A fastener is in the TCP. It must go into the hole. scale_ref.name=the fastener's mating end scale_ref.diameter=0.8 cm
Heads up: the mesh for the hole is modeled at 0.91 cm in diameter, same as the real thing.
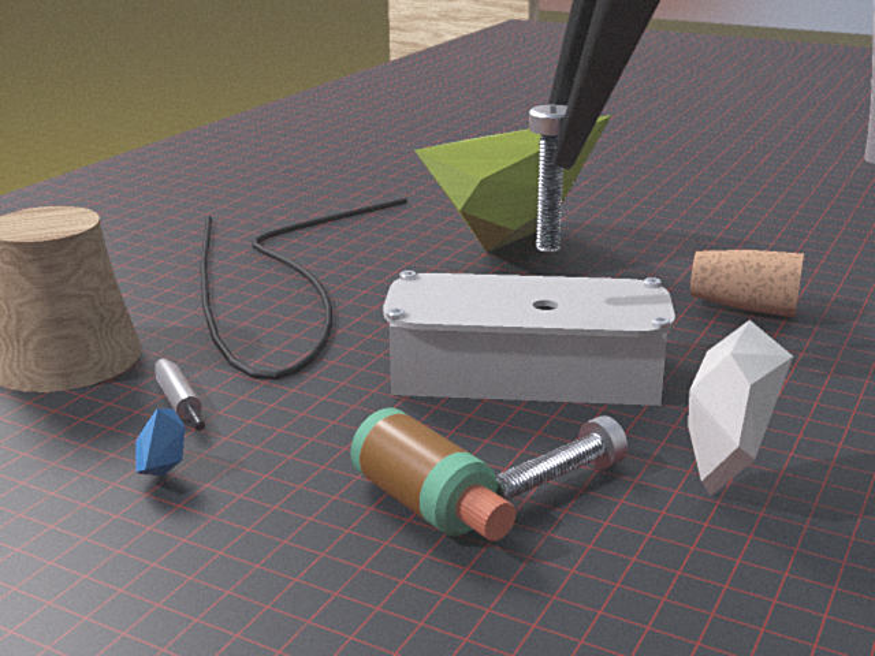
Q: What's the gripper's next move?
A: It's lined up and straight, so push it straight in.
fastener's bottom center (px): (548, 247)
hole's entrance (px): (545, 305)
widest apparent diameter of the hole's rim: 26 px
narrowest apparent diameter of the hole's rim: 10 px
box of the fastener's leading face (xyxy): [536, 243, 559, 251]
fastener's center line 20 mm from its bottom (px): (550, 191)
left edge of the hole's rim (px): (532, 304)
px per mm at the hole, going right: 2.9
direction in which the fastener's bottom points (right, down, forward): [0.01, 0.91, 0.42]
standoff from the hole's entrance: 21.1 mm
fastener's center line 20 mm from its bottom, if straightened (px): (550, 190)
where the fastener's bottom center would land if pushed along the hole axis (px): (546, 305)
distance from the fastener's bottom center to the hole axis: 0.3 mm
